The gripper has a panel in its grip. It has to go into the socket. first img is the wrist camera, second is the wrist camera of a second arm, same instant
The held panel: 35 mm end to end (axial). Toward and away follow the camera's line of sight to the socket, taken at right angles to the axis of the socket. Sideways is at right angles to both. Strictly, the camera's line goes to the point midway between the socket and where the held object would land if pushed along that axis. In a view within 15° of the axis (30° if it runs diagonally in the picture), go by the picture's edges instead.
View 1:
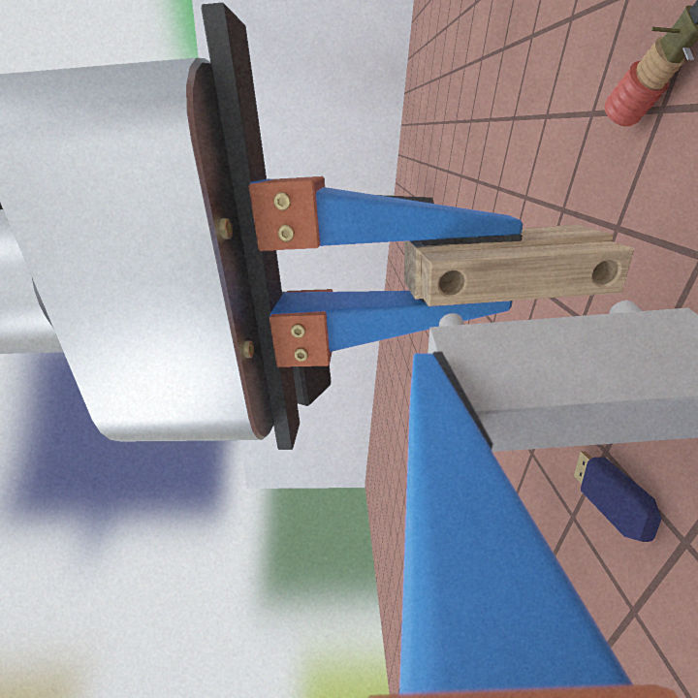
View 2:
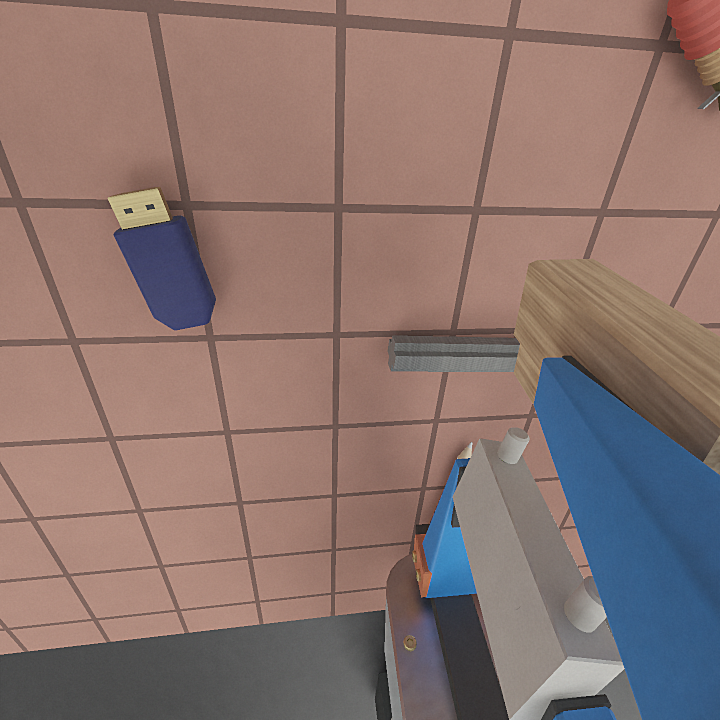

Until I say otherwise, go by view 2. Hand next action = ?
Tilt the panel's rear end 8.9° to the right and 9.0° away from the viewer, pivoting on its leading end. Move the panel 3 mm to the right and 6 mm away from the viewer. Then push it straight in.
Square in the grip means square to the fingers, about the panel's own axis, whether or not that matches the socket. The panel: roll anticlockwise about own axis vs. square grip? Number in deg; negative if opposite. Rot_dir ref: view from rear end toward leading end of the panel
4.4
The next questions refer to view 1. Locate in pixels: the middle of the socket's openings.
(529,278)
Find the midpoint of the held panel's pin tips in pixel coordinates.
(534,315)
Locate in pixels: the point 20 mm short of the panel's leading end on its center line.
(573,369)
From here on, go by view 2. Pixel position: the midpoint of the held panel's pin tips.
(552,495)
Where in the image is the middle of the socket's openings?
(586,444)
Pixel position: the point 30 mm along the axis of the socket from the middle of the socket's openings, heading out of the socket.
(552,532)
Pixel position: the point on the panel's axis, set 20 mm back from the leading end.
(516,551)
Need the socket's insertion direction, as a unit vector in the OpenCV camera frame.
[-0.02, -0.85, -0.53]
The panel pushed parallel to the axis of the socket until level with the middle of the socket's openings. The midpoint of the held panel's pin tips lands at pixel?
(566,457)
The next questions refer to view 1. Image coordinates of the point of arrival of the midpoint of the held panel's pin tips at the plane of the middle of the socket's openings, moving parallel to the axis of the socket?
(514,300)
